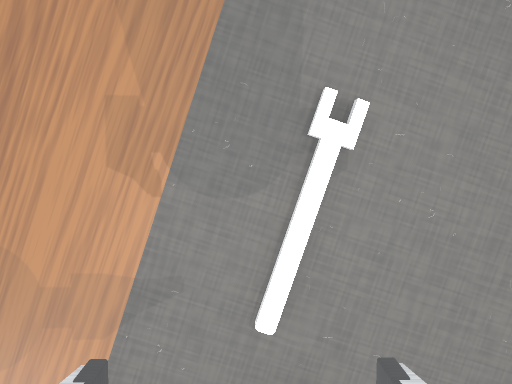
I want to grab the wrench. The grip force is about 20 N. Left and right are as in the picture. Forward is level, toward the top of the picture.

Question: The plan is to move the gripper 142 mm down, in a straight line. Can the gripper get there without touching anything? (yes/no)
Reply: yes

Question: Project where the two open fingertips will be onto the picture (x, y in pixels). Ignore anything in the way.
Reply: [179, 264] and [307, 264]
